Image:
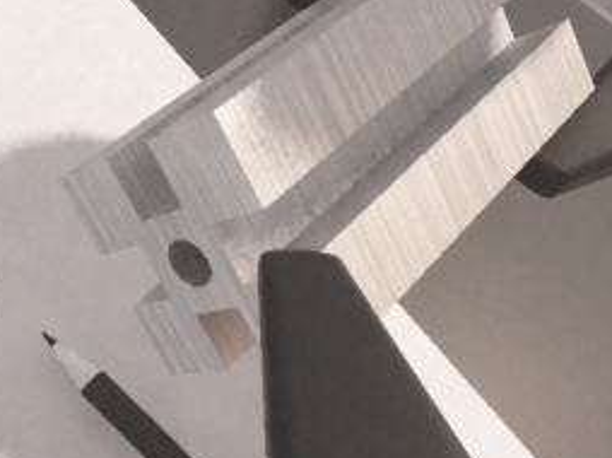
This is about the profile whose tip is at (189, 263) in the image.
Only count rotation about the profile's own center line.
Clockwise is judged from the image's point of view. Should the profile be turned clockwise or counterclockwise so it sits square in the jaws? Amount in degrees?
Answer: counterclockwise, 32°
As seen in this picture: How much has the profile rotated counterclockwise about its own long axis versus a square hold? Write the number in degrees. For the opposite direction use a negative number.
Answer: -32
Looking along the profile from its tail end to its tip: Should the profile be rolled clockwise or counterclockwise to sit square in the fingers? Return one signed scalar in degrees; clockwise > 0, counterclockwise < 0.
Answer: 32
